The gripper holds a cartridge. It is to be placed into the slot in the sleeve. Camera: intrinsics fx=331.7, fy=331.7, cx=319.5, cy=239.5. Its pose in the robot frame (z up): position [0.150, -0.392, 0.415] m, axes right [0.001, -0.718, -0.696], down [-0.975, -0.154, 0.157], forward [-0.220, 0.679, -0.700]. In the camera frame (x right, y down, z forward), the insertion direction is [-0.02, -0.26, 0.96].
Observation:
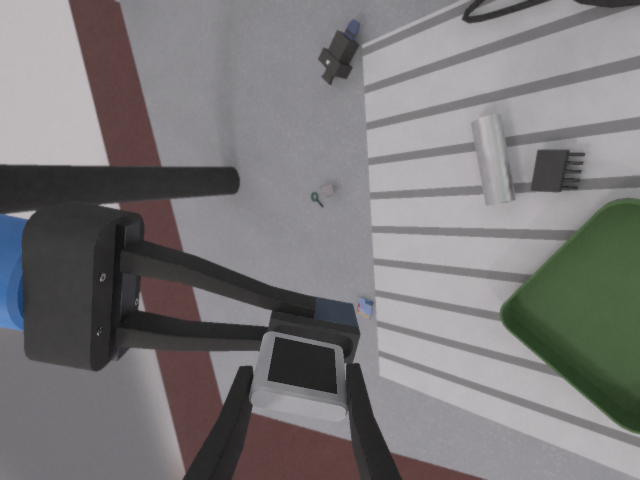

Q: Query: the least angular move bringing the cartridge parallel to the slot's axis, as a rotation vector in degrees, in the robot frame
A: [1, 5, 5]

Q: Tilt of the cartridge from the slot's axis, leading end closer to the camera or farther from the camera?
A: Closer

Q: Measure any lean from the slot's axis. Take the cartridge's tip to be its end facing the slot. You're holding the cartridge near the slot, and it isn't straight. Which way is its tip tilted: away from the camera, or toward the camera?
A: toward

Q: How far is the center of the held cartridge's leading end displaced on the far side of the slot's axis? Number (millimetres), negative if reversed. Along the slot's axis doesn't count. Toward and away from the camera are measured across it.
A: -3.0

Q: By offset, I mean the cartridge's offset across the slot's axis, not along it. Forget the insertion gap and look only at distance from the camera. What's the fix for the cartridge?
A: Move it away from the camera.

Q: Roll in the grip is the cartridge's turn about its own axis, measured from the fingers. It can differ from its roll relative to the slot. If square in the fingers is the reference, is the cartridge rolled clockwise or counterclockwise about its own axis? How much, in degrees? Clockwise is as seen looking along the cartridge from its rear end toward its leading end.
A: Clockwise, 16 degrees

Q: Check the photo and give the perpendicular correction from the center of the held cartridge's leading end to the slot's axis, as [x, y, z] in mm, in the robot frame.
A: [-3.2, -3.5, -3.7]

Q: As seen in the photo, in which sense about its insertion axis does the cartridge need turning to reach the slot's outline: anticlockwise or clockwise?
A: anticlockwise

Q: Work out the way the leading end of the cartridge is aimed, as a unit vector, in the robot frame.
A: [0.17, 0.69, -0.71]
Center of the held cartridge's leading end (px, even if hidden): [302, 345]
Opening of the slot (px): [312, 342]
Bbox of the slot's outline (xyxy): [270, 324, 353, 359]
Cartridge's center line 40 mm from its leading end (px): [298, 405]
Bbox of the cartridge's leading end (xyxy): [265, 332, 340, 358]
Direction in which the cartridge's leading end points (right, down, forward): [0.00, -0.38, 0.92]
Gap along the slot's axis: 8.3 mm
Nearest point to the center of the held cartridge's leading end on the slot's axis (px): [312, 350]
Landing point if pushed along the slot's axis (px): [303, 337]
